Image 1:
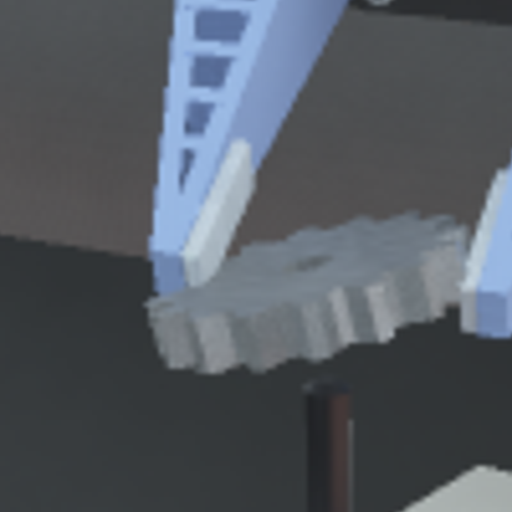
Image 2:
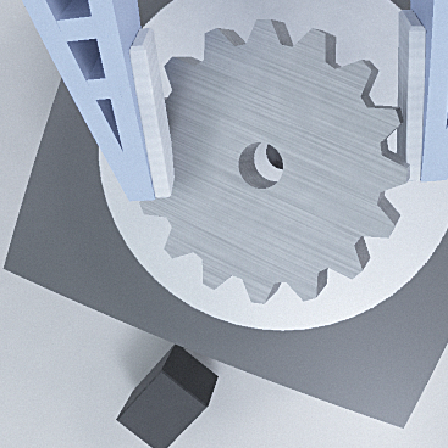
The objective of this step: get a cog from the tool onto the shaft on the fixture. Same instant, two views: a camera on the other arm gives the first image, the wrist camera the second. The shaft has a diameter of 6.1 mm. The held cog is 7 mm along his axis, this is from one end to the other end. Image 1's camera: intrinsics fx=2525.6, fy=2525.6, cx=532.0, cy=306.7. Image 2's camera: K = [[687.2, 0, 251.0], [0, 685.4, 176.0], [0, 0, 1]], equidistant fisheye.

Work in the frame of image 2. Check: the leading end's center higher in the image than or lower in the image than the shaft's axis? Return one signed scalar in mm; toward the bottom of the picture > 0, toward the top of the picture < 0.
0
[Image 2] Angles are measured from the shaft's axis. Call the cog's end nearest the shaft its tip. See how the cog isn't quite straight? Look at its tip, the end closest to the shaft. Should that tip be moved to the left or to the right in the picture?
Left
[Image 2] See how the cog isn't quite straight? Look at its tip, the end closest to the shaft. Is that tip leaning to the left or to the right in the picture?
Right
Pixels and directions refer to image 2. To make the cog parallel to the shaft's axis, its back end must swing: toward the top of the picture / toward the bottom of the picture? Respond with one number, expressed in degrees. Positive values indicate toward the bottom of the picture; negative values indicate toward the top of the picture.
-1
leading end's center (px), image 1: (320,315)
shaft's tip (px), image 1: (328,378)
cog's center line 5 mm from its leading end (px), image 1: (310,279)
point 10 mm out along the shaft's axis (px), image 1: (326,306)
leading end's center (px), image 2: (275,159)
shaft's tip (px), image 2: (283,152)
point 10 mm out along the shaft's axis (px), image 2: (280,160)
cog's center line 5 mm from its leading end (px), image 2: (265,163)
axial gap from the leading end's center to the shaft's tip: 9 mm
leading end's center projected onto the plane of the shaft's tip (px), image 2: (278,153)
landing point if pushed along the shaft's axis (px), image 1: (321,378)
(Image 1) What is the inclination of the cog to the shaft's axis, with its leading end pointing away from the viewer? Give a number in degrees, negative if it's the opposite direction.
-4
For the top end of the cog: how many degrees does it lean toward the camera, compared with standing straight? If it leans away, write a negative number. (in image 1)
-4°
